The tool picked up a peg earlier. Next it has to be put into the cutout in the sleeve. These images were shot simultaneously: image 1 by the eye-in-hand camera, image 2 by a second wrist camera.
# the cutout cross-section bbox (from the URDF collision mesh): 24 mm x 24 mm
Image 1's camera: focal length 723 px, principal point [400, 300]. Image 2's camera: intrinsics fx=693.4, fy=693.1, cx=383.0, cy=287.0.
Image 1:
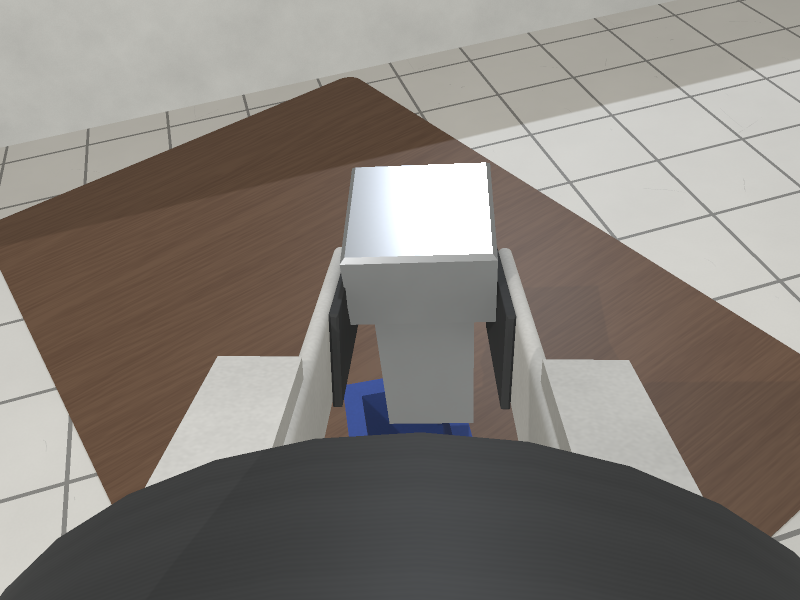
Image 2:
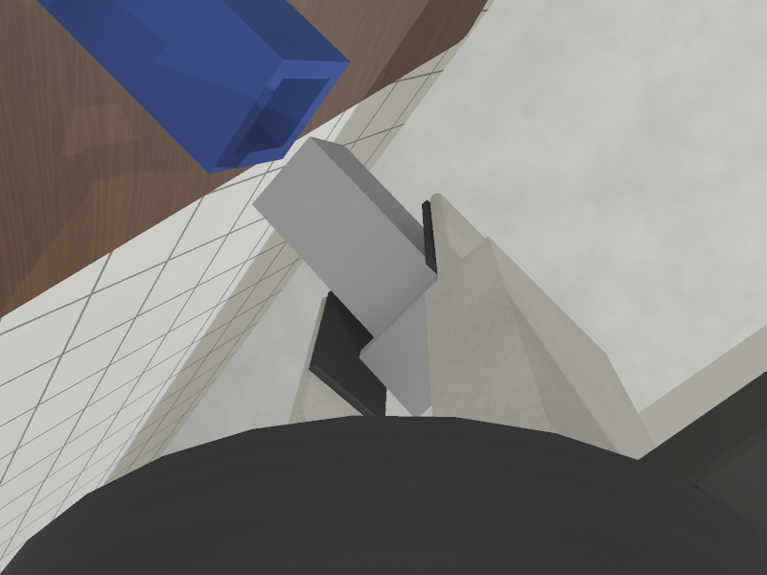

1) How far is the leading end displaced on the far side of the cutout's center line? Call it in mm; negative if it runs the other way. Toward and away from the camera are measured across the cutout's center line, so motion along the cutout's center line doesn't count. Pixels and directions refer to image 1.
0.3
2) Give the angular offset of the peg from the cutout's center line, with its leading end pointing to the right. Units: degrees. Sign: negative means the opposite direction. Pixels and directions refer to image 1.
-1
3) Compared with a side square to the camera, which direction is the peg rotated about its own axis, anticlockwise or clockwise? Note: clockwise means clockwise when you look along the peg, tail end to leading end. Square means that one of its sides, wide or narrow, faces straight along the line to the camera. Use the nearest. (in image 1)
Clockwise
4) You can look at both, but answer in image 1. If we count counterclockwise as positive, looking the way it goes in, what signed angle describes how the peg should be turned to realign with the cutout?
11°
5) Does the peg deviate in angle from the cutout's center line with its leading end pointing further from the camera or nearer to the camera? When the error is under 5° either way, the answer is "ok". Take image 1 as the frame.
ok
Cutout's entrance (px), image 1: [406, 420]
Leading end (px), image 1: [431, 389]
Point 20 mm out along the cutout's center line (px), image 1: [400, 376]
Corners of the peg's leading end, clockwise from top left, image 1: [393, 357], [470, 356], [473, 422], [389, 423]
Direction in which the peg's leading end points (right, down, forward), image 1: [0.07, 0.68, 0.73]
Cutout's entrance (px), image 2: [282, 115]
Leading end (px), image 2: [299, 173]
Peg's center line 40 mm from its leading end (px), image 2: [404, 284]
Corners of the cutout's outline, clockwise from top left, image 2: [282, 78], [330, 78], [282, 146], [232, 155]
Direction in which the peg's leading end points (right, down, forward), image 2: [-0.68, -0.72, 0.14]
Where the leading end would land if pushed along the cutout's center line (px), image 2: [265, 139]
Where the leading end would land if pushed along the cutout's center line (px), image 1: [434, 416]
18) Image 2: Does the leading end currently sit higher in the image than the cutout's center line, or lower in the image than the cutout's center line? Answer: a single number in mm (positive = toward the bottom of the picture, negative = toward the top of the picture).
7.5
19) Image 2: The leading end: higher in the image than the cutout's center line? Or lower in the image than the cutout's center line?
Lower
